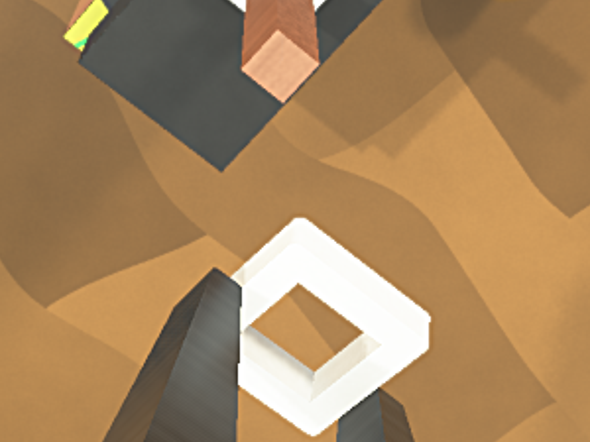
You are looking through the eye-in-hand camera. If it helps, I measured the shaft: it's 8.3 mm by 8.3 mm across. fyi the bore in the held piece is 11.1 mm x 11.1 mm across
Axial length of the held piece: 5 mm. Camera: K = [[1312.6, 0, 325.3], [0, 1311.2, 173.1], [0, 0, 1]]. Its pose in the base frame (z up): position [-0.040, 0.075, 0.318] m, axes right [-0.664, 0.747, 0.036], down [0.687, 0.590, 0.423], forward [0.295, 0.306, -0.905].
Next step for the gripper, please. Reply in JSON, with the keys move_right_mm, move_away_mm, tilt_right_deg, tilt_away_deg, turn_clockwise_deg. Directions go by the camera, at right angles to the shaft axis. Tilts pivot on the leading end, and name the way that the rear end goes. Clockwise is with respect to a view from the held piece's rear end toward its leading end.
{"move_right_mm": -2.6, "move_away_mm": -2.4, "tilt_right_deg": 8, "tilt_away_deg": -8, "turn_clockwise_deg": 0}

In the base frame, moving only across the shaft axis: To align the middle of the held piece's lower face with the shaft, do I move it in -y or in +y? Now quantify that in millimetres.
-y, 3.6 mm

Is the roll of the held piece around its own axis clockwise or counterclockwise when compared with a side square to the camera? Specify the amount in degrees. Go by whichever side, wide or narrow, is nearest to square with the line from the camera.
clockwise, 34°

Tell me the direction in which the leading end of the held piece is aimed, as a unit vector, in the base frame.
[-0.19, 0.01, -0.98]

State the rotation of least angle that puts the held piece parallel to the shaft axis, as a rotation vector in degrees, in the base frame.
[0, -11, 0]
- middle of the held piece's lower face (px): (309, 314)
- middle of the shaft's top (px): (280, 66)
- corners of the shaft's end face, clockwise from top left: (277, 29), (319, 64), (283, 103), (241, 69)
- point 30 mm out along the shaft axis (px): (281, 148)
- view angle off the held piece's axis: 39°
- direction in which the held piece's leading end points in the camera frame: [0.09, -0.54, 0.84]
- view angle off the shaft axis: 20°
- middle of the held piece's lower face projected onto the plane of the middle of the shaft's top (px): (298, 81)
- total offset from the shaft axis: 3.6 mm
